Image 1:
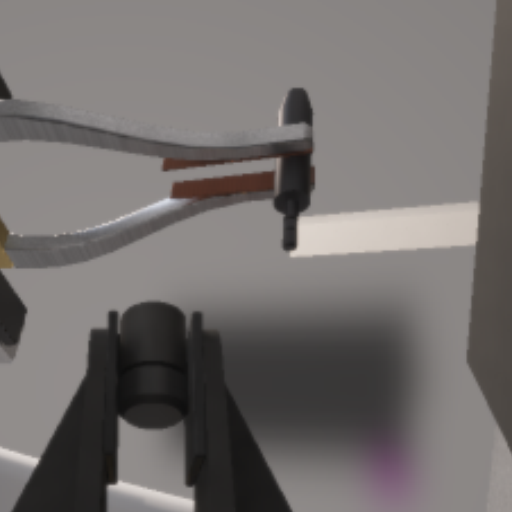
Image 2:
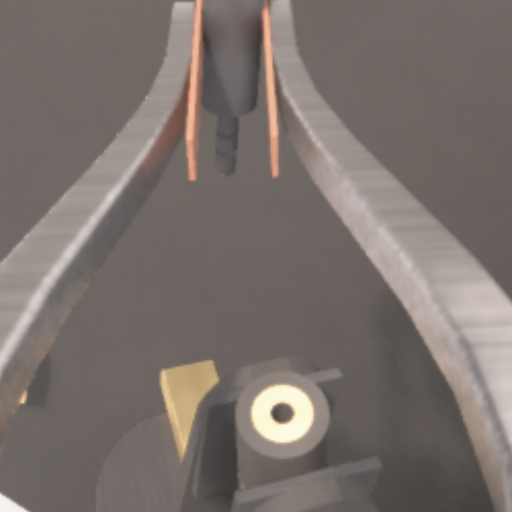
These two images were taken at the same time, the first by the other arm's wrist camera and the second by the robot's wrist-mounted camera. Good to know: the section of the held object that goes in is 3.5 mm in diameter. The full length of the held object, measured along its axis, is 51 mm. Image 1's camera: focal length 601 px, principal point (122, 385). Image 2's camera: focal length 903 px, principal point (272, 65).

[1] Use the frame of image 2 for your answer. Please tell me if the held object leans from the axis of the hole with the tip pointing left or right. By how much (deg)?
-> 4° left

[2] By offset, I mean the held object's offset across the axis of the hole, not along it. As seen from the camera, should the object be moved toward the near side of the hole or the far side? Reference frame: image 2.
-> near

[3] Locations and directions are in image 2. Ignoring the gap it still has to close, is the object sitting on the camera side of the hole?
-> No

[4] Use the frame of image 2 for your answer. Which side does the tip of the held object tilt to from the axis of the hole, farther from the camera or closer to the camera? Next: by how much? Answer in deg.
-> 9° closer

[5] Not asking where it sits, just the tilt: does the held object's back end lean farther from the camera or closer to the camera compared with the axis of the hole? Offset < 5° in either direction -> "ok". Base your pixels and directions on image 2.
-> Farther
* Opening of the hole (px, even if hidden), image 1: (153, 321)
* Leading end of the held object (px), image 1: (289, 248)
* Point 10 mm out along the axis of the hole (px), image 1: (153, 286)
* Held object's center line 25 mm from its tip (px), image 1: (293, 168)
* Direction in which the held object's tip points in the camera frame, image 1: [-0.15, 0.91, -0.39]
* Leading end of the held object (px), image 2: (225, 172)
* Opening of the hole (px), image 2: (282, 413)
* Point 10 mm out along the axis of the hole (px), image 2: (282, 376)
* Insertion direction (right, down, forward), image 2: [0.00, 0.78, 0.63]
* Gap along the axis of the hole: 22 mm
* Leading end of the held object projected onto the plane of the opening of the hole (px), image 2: (228, 255)
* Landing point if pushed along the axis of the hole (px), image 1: (300, 321)

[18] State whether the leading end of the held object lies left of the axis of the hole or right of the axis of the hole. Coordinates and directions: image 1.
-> Right

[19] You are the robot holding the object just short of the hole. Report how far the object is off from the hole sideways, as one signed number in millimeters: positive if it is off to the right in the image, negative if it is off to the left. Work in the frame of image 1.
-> +32 mm
